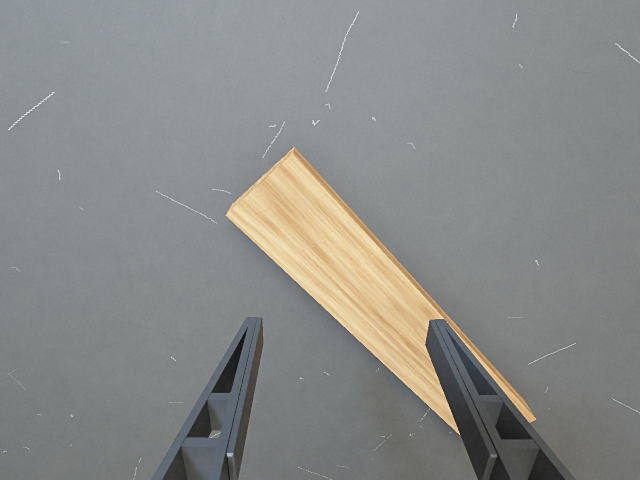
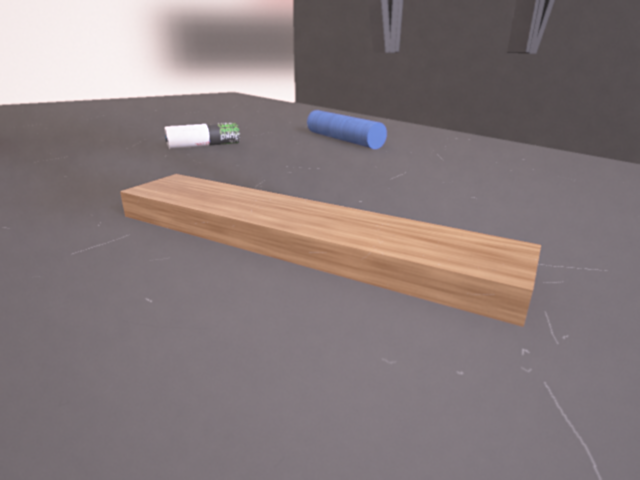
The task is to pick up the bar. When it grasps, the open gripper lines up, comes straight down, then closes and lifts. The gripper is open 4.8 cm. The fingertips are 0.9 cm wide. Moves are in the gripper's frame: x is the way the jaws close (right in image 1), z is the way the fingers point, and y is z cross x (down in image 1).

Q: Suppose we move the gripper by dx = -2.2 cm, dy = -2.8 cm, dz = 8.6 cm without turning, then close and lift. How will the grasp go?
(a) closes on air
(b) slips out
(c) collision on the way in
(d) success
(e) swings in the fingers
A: b

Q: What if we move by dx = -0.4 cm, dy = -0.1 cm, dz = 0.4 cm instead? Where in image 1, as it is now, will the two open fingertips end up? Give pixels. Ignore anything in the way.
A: [249, 318] and [409, 320]

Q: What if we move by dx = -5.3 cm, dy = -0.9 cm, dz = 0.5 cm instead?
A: [82, 293] and [248, 295]

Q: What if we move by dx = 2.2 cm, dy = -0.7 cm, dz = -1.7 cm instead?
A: [345, 349] and [538, 351]

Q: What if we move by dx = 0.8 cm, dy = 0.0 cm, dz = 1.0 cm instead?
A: [292, 310] and [443, 312]

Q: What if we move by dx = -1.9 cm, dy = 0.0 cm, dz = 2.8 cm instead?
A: [220, 280] and [354, 282]

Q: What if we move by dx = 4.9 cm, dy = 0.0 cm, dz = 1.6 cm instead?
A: [416, 302] and [559, 303]

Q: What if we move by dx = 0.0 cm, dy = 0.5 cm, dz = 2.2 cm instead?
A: [271, 302] and [408, 304]

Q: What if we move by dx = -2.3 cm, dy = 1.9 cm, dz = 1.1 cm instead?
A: [201, 354] and [344, 355]
